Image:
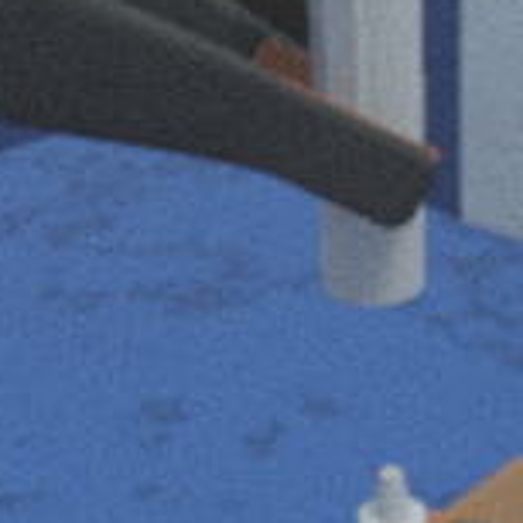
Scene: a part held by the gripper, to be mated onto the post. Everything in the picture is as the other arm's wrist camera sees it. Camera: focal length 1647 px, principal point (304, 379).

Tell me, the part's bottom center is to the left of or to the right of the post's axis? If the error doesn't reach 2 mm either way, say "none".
none
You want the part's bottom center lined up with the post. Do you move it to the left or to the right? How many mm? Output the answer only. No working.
right, 1.5 mm
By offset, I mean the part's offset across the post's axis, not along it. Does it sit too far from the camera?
Yes.
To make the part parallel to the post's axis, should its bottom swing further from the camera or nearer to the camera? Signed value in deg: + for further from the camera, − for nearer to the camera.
-1
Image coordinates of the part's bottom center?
(373, 284)
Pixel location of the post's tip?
(391, 472)
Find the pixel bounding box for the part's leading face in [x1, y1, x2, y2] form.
[323, 263, 423, 307]
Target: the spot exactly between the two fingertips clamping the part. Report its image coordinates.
(409, 167)
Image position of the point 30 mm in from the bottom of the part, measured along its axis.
(366, 66)
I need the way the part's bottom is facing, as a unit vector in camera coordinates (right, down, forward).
[0.05, 0.87, 0.48]
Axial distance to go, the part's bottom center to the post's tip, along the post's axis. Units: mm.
21.5 mm
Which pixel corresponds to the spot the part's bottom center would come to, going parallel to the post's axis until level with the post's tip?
(378, 425)
